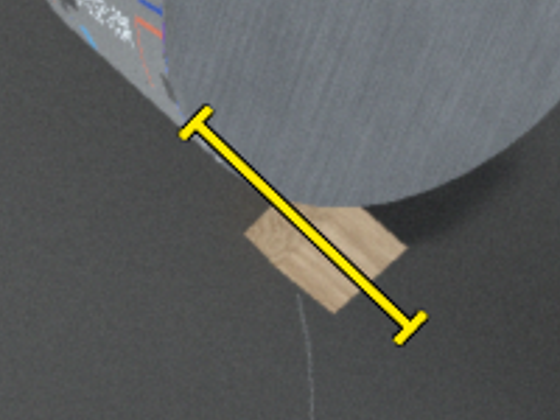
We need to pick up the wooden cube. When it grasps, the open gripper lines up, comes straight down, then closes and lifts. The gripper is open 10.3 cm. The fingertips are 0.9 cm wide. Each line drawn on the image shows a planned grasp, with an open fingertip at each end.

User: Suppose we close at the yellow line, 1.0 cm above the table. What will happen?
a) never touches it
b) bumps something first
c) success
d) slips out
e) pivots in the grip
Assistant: c
